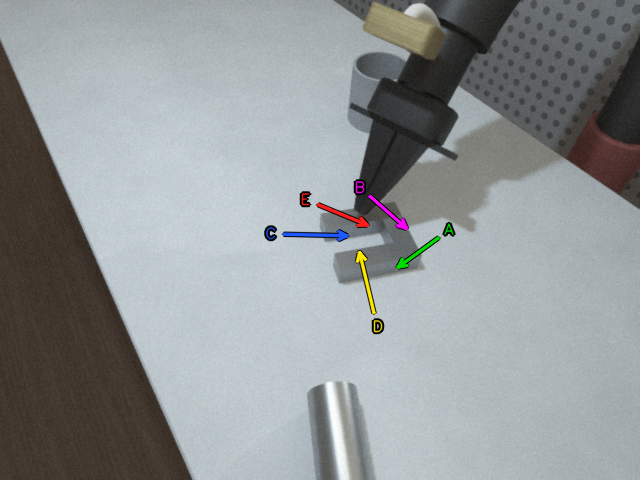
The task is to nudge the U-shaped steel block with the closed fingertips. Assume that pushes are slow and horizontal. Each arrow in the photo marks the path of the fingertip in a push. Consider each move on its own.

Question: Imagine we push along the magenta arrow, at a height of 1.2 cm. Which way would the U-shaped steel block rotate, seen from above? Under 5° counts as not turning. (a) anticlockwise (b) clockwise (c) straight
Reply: b

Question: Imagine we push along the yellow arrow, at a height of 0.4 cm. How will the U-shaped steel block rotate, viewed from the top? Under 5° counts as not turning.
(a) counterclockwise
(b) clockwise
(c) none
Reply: b

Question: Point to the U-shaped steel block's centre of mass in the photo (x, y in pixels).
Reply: (372, 239)
